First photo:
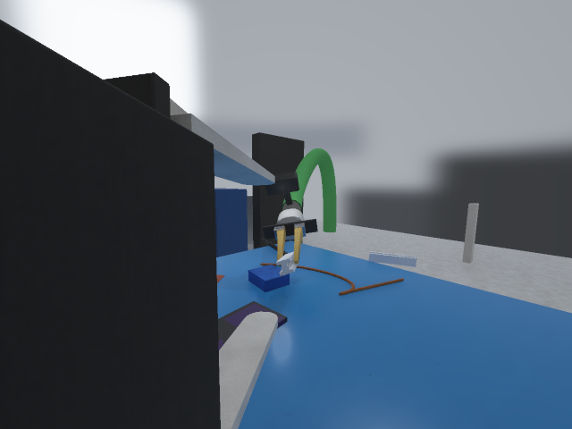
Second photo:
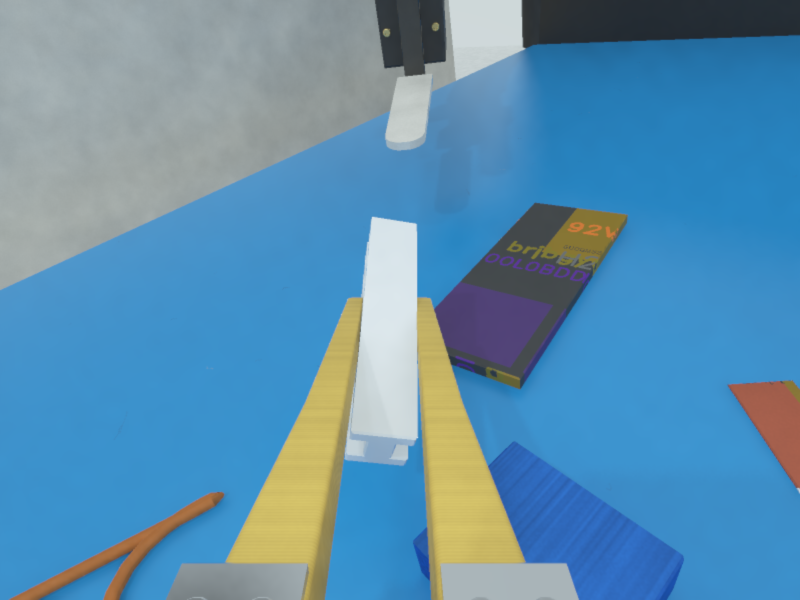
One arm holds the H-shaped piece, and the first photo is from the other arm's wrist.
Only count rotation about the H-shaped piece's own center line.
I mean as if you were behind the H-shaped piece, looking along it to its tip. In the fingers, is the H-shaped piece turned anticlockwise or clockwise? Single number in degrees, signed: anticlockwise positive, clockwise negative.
-10.3
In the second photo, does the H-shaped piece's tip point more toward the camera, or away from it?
Away
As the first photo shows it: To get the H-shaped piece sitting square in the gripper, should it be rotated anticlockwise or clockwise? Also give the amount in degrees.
10.3° clockwise
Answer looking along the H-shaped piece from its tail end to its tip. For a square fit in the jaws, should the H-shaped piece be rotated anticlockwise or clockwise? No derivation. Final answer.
Anticlockwise
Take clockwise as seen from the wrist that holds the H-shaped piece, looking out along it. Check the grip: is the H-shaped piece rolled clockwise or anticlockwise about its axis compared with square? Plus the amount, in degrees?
10.3° clockwise
